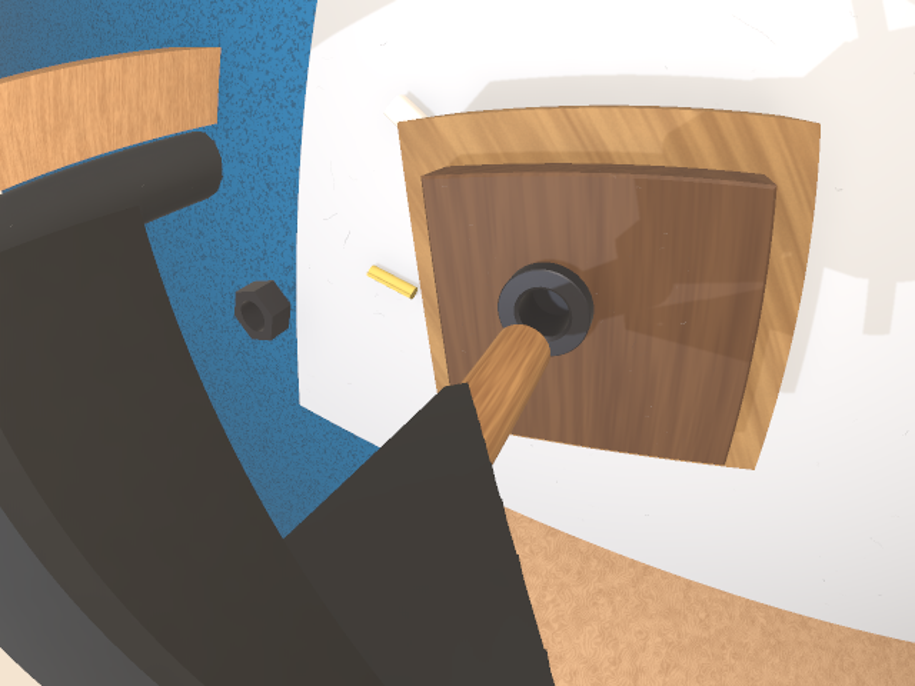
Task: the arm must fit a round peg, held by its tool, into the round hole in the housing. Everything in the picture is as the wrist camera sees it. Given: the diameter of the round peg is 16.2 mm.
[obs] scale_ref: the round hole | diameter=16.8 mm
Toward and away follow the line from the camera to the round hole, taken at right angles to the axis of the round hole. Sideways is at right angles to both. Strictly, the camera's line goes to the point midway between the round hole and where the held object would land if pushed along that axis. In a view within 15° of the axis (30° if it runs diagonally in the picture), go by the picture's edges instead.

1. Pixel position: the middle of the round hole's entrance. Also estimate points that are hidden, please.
(542, 315)
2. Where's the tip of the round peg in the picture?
(524, 346)
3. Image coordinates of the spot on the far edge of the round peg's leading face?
(515, 361)
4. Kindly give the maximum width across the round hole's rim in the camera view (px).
53 px
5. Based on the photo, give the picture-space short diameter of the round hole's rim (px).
46 px
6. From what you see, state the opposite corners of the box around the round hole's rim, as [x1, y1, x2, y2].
[517, 290, 568, 338]
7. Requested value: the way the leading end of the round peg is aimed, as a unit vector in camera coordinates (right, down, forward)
[0.40, -0.47, 0.79]
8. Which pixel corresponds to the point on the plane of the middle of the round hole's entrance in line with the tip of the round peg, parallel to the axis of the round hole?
(542, 318)
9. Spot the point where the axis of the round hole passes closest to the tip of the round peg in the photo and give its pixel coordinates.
(525, 343)
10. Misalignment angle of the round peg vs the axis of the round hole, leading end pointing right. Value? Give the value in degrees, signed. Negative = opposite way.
1
